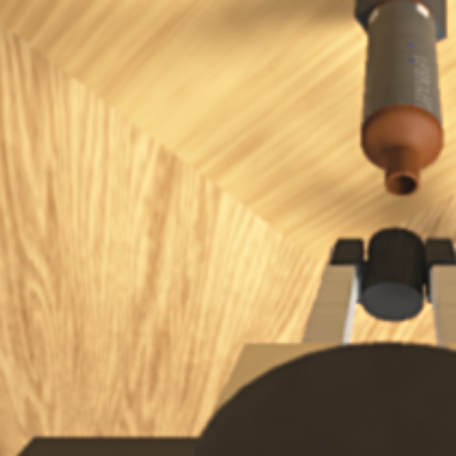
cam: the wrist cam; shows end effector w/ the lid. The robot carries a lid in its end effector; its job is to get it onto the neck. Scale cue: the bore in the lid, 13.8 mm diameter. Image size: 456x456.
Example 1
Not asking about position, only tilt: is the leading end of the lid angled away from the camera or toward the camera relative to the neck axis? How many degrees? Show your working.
Leading end at (396, 247)
20 mm back along its center line: (392, 296)
If it were straight, that would be at (396, 301)
The difference has a component of 4.3 px toward the camera
At about 1.81 px/mm, that's 4.3 / 1.81 = 2.4 mm
Its tail end leans asin(2.4 / 20) = 7° that way, so its leading end points away from the camera
Final answer: Away, 7°
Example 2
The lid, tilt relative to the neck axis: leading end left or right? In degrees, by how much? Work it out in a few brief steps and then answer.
Leading end at (396, 247)
20 mm back along its center line: (392, 296)
If it were straight, that would be at (396, 301)
The difference has a component of 3.1 px left
At about 3.37 px/mm, that's 3.1 / 3.37 = 0.9 mm
Its tail end leans asin(0.9 / 20) = 3° that way, so its leading end points right
Final answer: Right, 3°
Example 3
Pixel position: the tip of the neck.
(402, 185)
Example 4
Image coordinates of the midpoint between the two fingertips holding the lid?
(394, 258)
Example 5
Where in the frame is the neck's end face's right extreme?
(420, 185)
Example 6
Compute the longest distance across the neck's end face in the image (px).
36 px
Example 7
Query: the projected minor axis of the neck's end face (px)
25 px
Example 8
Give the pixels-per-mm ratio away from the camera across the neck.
2.0
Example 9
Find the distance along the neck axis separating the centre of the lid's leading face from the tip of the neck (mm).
27.1 mm
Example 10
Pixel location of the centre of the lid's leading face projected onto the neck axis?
(402, 246)
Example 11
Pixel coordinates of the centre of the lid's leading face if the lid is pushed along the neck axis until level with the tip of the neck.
(396, 186)
